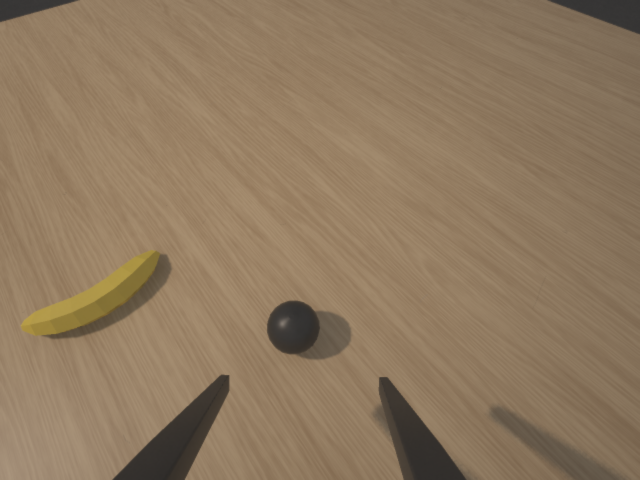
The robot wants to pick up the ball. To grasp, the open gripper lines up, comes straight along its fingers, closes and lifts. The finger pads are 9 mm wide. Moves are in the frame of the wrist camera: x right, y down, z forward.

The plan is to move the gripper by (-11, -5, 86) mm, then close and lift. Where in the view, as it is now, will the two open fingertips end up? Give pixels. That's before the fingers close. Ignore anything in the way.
(244, 328) and (344, 329)

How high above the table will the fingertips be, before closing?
24 mm

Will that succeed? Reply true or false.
true

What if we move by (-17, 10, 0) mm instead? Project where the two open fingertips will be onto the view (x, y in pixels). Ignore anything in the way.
(195, 402) and (344, 404)

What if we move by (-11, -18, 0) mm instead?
(206, 346) and (355, 348)

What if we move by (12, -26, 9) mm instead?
(256, 325) and (399, 327)

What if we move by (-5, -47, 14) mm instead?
(227, 282) and (365, 283)

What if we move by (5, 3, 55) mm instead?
(258, 353) and (372, 354)

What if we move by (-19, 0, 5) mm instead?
(195, 377) and (339, 379)

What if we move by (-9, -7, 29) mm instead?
(227, 349) and (355, 350)
